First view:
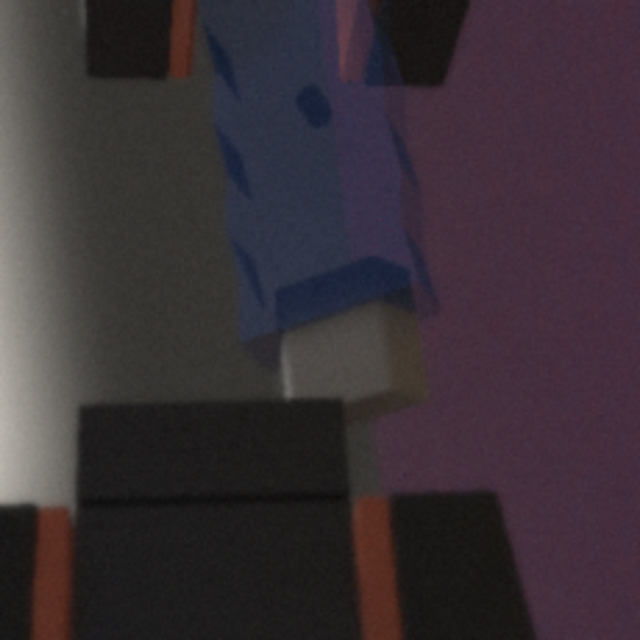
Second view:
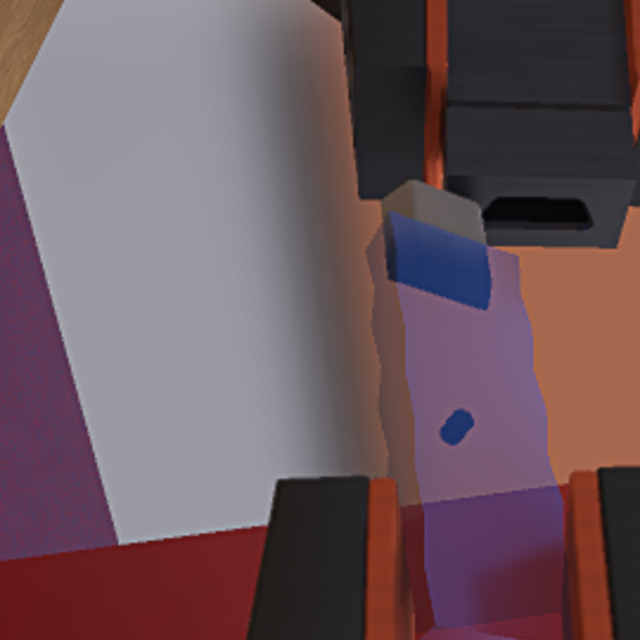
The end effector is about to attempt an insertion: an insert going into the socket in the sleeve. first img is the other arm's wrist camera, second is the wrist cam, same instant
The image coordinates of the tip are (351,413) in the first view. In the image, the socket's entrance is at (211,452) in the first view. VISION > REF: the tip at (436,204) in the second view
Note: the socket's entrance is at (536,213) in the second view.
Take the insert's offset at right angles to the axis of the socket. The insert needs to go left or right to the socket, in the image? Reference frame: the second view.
Right
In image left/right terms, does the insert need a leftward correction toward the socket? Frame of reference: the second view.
No
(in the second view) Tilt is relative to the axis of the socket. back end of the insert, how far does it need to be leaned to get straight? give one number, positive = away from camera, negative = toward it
+13°
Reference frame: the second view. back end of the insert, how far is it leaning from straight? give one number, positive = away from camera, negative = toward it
-13°
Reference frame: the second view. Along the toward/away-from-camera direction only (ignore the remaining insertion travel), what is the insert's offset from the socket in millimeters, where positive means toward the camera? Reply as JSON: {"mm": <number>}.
{"mm": 3}
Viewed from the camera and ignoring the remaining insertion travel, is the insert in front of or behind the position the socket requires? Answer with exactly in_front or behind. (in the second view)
in_front
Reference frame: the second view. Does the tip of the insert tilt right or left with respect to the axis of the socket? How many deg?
Left, 5 degrees
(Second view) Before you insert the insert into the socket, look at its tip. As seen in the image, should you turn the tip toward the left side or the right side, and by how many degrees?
The right side, 5 degrees
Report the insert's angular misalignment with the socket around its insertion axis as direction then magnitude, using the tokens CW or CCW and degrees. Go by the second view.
CW 26
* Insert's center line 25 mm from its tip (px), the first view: (301,54)
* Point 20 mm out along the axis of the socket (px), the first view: (205,210)
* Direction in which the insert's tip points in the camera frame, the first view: [0.10, 0.95, -0.29]
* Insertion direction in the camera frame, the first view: [0.01, 0.87, -0.50]
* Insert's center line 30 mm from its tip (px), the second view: (476,513)
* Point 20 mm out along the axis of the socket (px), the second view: (544,435)
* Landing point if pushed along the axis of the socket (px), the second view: (436,195)
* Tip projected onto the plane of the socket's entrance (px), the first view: (352,425)
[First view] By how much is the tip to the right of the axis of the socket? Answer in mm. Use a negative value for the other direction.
+8
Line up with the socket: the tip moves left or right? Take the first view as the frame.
Left
